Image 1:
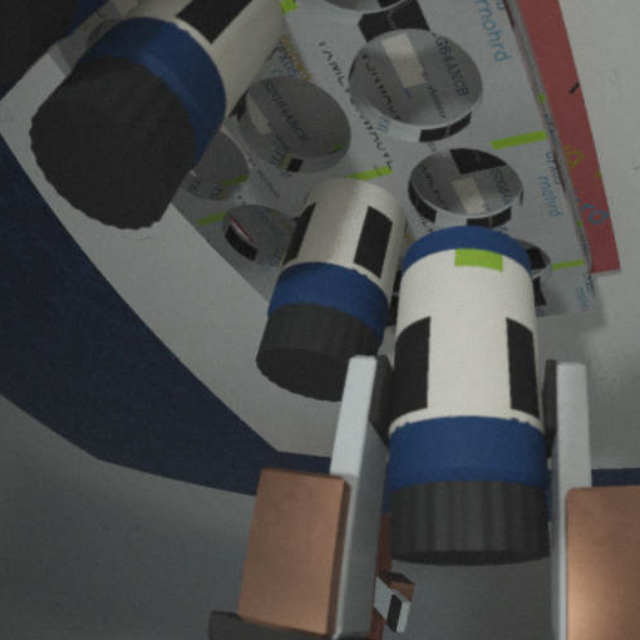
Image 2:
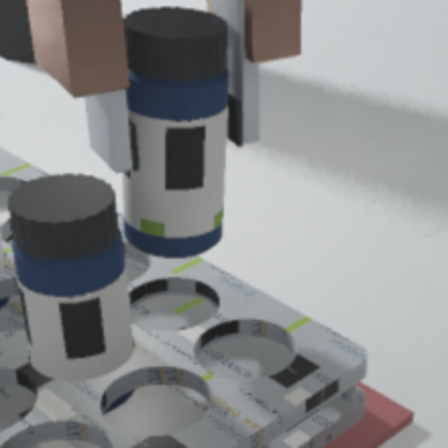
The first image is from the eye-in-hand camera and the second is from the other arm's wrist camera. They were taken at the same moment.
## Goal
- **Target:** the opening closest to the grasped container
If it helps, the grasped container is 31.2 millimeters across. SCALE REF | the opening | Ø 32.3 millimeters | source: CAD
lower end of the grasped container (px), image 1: (466,262)
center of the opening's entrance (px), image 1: (465,193)
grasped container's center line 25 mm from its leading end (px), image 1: (466,352)
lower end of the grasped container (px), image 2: (173,237)
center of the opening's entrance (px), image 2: (171,303)
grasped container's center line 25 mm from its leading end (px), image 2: (174,165)
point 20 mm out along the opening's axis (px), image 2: (167,251)
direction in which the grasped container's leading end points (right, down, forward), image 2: [-0.09, 0.84, 0.53]
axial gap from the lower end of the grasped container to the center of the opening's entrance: 2.4 cm
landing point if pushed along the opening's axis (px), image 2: (177,301)
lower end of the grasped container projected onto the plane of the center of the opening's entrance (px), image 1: (473,193)
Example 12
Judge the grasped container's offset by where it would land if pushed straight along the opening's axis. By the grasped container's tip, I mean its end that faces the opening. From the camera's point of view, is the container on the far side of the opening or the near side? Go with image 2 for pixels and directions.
The far side
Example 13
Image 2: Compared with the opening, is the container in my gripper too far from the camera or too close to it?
It's too far from the camera.
